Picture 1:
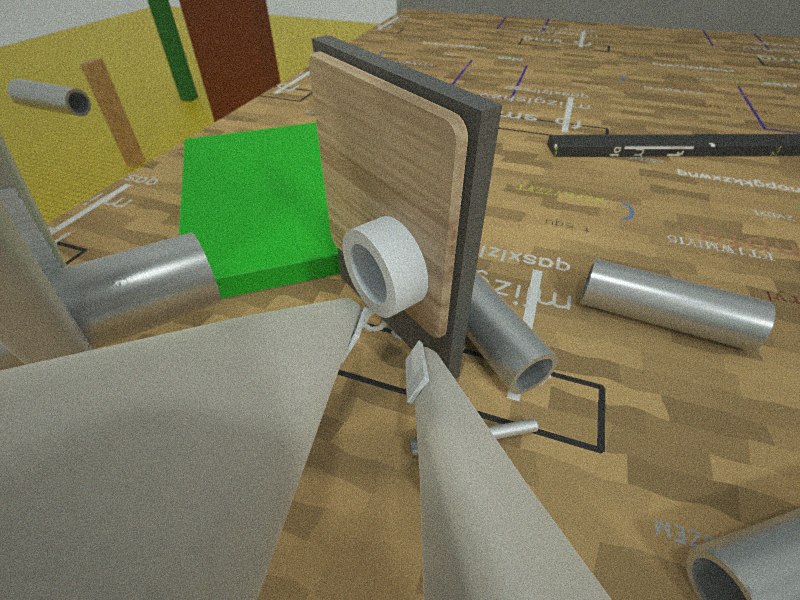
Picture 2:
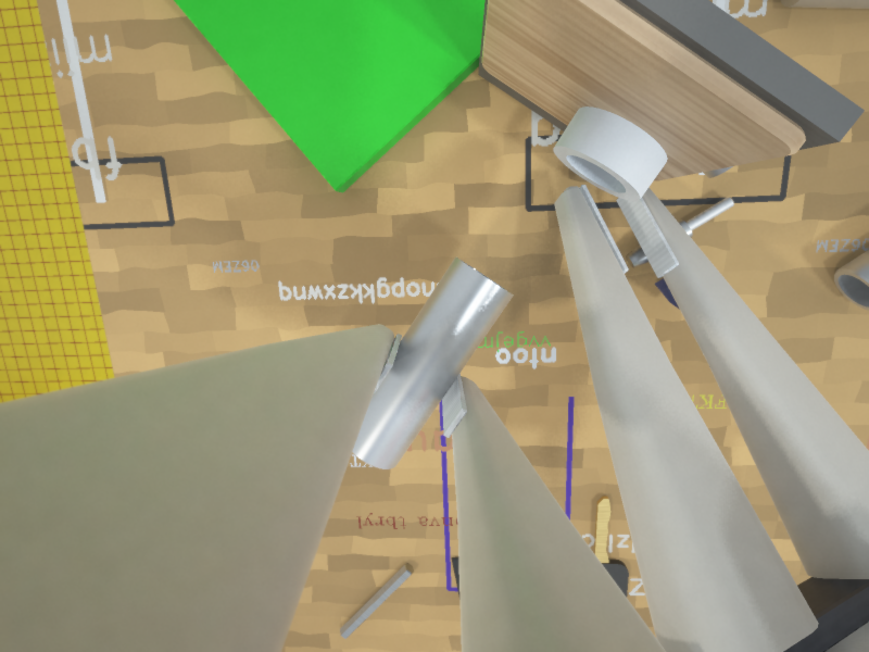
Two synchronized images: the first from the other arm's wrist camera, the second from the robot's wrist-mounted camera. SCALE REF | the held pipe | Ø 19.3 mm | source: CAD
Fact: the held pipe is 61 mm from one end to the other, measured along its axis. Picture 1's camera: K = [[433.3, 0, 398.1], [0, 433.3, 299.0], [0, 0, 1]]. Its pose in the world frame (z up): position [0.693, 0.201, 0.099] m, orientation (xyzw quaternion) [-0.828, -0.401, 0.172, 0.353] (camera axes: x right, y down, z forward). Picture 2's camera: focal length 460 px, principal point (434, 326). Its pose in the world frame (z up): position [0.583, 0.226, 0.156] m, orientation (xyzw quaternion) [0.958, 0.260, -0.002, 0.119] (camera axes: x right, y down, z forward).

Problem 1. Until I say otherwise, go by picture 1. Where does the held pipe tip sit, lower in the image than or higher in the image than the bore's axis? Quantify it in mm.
18.6 mm higher

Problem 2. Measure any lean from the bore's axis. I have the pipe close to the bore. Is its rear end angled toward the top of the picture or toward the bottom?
Top

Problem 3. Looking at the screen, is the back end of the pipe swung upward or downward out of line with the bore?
upward

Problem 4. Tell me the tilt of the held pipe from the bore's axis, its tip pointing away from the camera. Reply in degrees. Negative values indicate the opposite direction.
1.3
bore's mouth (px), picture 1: (367, 274)
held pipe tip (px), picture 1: (206, 269)
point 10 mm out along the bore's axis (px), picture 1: (339, 288)
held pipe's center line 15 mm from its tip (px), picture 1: (142, 289)
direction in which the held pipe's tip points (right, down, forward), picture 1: [0.81, -0.36, 0.46]
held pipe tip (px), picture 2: (484, 275)
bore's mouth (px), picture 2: (595, 174)
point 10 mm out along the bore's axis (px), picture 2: (575, 205)
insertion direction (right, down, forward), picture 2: [0.52, -0.82, -0.23]
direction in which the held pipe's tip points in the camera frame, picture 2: [0.54, -0.82, -0.17]
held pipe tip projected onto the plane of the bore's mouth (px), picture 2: (570, 143)
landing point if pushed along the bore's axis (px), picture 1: (342, 216)
